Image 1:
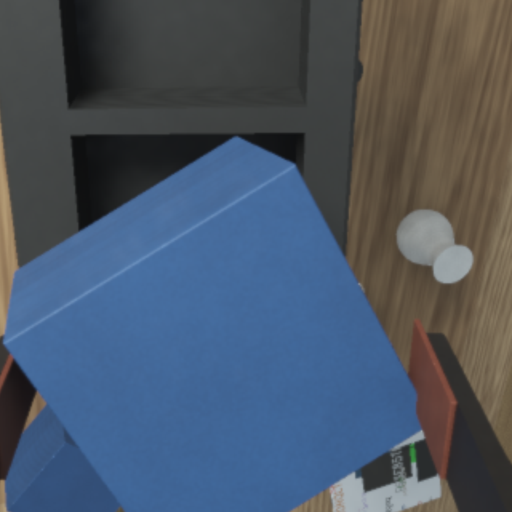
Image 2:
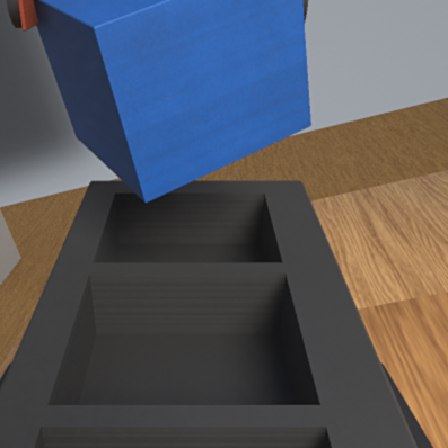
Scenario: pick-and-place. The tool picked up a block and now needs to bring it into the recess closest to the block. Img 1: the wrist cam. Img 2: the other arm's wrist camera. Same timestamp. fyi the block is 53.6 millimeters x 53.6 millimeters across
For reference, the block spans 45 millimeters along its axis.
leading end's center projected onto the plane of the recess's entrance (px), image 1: (193, 253)
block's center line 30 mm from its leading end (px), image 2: (163, 31)
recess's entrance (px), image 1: (190, 241)
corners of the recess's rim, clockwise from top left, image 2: (115, 192), (264, 192), (282, 263), (92, 262)
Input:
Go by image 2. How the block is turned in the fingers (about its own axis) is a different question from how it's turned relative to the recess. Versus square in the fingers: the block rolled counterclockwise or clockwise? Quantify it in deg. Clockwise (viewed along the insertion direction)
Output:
counterclockwise, 29.4 degrees
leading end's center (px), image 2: (186, 132)
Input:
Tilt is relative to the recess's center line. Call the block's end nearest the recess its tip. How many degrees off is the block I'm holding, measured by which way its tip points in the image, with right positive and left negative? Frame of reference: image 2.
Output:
11.2°
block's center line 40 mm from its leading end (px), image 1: (226, 375)
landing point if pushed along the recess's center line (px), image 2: (186, 219)
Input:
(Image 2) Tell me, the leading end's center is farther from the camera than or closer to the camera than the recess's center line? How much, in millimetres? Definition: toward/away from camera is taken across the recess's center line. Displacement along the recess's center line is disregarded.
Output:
farther, 3.1 mm
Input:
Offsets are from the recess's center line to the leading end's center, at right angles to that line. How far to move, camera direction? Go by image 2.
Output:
3.1 mm toward the camera.
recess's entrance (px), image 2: (188, 223)
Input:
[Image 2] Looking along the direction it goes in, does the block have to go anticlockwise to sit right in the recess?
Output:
No
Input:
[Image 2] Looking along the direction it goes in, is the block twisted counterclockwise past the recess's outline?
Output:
Yes.
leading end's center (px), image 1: (189, 307)
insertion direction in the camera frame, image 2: [0.00, 0.85, 0.52]
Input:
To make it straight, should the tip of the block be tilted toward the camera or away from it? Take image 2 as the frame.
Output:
The tip should be tilted 10.1° toward the camera.
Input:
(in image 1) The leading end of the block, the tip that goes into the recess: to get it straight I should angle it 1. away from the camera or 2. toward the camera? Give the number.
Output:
2
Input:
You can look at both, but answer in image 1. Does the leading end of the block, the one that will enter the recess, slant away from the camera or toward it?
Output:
away
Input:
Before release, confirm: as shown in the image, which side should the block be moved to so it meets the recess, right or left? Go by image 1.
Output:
Left
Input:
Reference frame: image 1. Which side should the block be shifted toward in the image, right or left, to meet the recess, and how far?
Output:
Left, 1.0 mm
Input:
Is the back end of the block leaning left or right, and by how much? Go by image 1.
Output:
Right, 10.1°
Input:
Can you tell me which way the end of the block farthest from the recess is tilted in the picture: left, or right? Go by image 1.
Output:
Right
